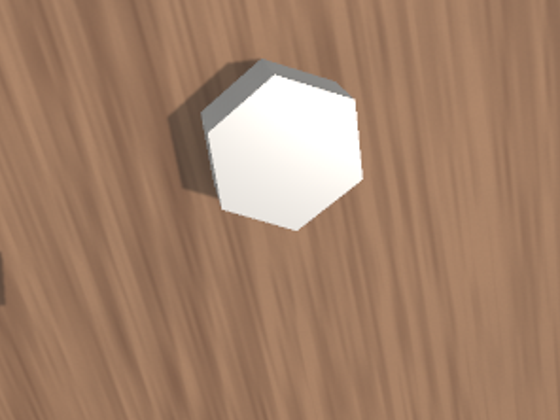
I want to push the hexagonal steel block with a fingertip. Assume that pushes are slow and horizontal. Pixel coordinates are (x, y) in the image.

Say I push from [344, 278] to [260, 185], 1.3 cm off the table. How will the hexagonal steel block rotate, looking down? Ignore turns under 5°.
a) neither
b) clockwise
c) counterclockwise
b
